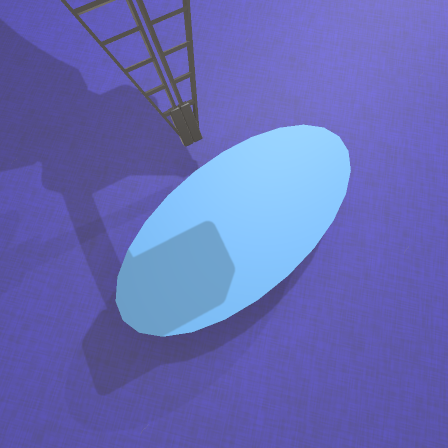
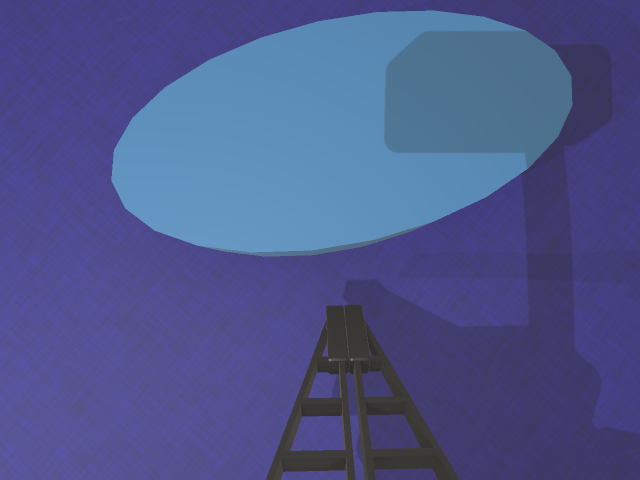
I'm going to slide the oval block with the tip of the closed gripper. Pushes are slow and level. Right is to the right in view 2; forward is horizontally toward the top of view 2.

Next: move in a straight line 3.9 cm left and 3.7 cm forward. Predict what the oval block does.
It slides, and turns clockwise by about 15° (seen from above).

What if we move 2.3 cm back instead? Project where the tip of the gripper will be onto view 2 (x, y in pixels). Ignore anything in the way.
[344, 370]

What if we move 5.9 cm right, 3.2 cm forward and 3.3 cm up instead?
[538, 219]

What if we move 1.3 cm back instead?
[344, 345]

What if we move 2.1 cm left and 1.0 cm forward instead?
[291, 286]

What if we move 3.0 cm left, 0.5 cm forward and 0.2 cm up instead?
[266, 299]

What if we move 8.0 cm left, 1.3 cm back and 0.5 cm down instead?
[146, 342]
